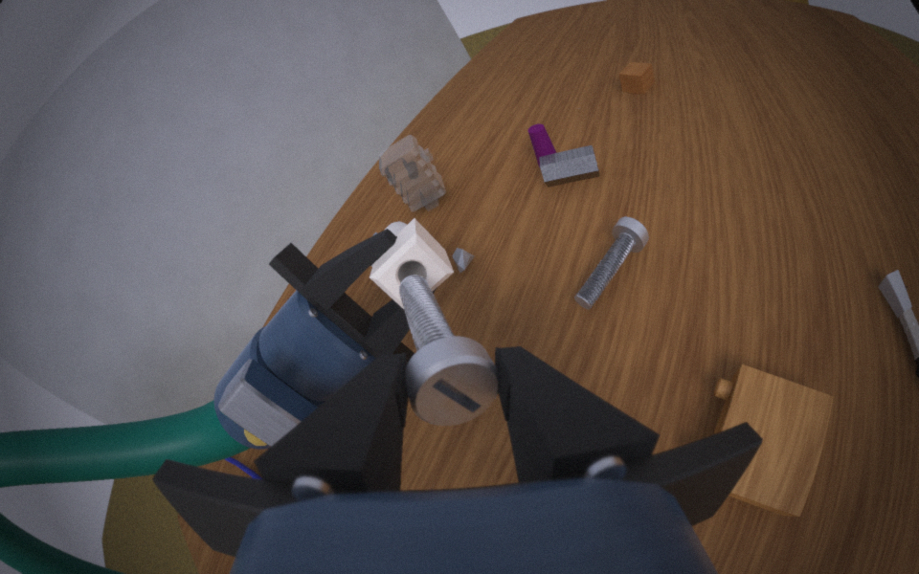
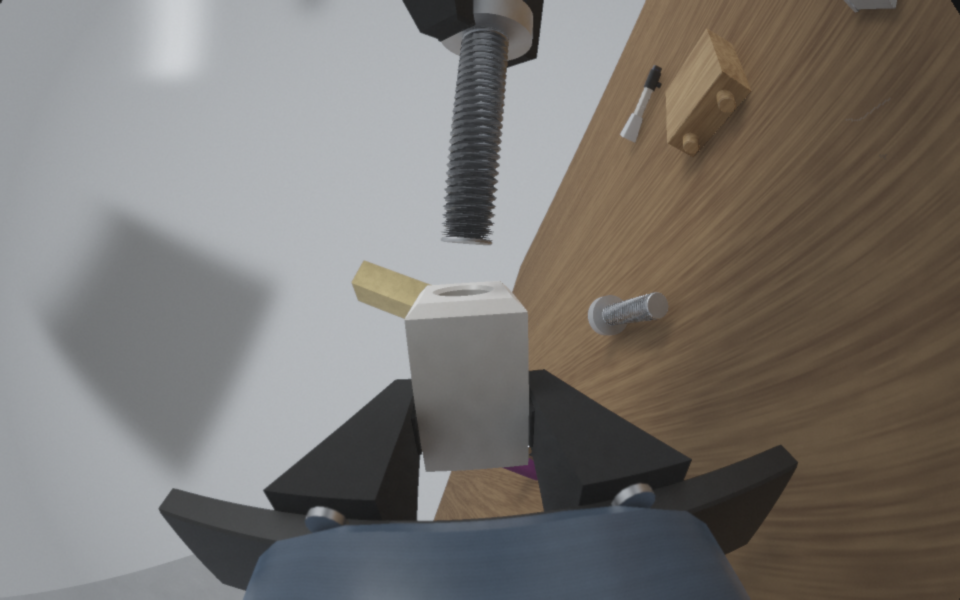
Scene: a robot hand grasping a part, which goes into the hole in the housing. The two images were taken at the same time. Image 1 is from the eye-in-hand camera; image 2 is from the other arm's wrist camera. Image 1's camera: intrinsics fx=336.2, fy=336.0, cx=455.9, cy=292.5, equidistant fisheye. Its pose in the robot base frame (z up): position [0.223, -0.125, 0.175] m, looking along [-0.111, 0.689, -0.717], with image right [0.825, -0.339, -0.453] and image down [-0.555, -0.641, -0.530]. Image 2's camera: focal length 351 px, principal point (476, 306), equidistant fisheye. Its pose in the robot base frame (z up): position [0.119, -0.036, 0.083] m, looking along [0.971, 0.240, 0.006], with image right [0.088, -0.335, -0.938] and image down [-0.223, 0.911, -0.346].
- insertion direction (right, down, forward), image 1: [-0.14, -0.38, 0.91]
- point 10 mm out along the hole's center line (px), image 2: (460, 246)
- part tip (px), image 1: (413, 288)
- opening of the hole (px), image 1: (412, 275)
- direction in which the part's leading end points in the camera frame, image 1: [-0.28, -0.43, 0.86]
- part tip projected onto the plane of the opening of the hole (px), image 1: (413, 278)
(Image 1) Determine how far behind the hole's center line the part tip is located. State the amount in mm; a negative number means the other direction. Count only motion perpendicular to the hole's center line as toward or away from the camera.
1.6
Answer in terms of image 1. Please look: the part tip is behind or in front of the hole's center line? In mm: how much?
behind, 1.6 mm
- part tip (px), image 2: (466, 243)
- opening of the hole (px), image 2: (463, 290)
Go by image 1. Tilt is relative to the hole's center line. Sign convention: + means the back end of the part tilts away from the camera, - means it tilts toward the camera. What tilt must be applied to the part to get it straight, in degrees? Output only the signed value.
-3.7
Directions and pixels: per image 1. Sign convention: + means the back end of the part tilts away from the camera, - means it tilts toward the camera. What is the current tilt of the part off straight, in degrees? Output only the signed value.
+3.7
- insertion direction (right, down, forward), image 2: [0.06, 0.97, 0.22]
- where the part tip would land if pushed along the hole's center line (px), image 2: (469, 290)
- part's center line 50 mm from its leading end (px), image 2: (484, 46)
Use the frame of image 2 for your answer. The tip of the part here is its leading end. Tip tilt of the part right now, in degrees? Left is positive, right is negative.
+8.3°
